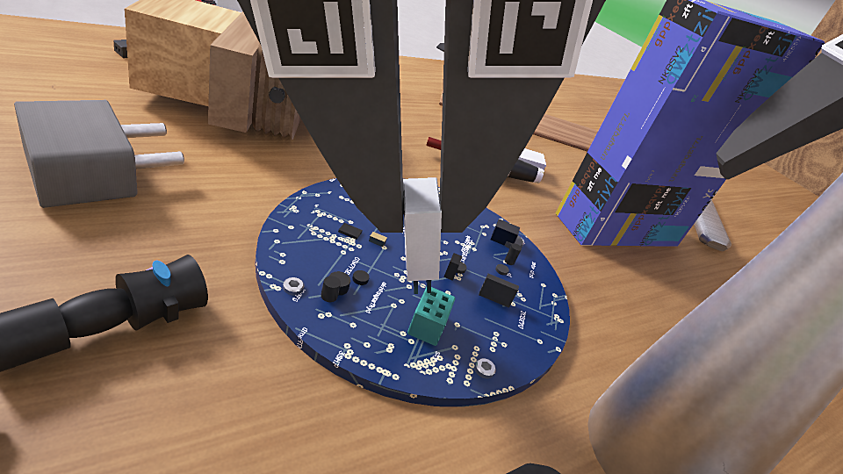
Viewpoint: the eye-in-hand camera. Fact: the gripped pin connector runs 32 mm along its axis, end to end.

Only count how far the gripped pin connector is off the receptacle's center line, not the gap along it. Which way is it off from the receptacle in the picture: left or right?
Left

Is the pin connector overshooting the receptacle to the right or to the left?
left

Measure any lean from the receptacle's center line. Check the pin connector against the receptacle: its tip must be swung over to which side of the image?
Left

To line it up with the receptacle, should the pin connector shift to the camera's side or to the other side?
the camera's side

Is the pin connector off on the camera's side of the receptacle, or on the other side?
the other side

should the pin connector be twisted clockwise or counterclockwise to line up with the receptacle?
clockwise

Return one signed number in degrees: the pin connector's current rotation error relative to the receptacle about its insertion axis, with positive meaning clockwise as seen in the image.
-22.4

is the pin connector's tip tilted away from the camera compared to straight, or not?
yes

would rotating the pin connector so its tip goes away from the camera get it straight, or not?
no

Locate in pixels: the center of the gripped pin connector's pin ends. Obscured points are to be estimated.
(421, 281)

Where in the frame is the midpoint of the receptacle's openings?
(436, 303)

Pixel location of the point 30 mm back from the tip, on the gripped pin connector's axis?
(421, 200)

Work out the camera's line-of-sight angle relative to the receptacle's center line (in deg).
48.5 degrees

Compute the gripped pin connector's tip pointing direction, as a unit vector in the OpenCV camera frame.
[0.00, 0.67, 0.74]

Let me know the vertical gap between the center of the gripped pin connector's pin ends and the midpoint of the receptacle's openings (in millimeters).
4 mm

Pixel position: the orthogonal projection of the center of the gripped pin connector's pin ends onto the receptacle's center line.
(440, 293)

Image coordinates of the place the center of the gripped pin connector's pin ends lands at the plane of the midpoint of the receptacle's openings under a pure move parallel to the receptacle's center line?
(417, 292)
